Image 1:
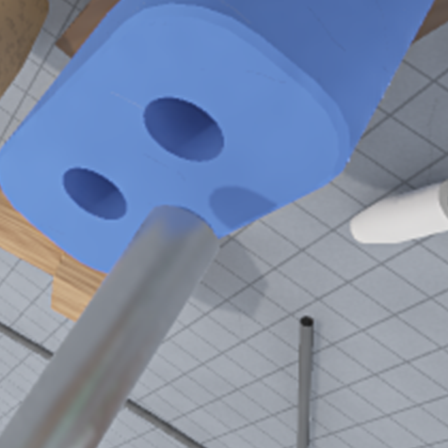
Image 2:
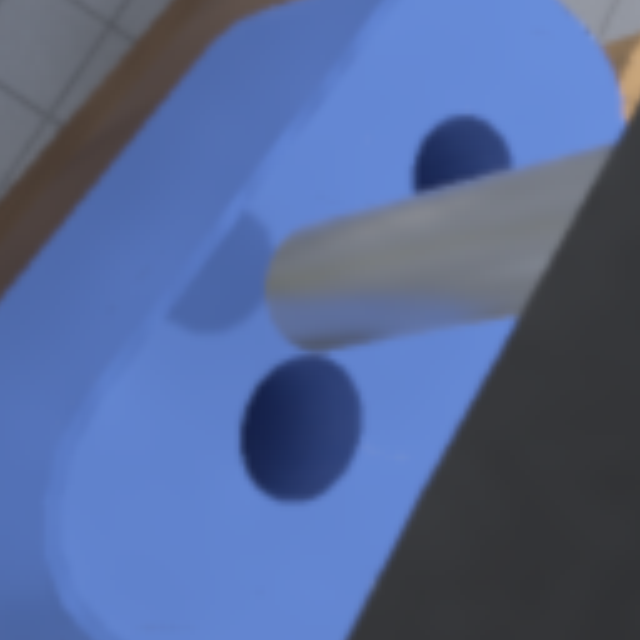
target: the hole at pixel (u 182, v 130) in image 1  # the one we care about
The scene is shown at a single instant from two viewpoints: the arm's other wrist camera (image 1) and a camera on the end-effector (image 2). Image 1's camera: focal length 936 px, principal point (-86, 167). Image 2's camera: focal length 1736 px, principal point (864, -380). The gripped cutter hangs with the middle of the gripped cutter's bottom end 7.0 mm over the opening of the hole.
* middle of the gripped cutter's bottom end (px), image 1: (187, 226)
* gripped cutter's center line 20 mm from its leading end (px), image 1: (114, 338)
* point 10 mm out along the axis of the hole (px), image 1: (148, 181)
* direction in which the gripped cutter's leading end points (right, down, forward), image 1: [0.59, -0.70, 0.40]
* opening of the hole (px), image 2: (302, 427)
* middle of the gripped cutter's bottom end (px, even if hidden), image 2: (315, 287)
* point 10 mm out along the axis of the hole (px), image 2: (365, 425)
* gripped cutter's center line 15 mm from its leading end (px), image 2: (419, 263)
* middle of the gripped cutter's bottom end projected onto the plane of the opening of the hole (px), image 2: (273, 292)
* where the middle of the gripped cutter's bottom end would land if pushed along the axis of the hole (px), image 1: (208, 191)

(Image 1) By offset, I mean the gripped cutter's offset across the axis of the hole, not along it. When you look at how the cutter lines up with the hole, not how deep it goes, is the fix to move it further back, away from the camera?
No

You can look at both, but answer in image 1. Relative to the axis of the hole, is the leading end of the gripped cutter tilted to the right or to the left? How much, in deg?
right, 1°

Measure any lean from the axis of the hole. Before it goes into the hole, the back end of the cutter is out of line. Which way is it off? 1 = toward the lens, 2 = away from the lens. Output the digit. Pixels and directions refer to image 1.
2

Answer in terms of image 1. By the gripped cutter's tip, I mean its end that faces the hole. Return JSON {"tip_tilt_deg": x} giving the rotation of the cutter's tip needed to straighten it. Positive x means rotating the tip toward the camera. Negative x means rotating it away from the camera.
{"tip_tilt_deg": -3}
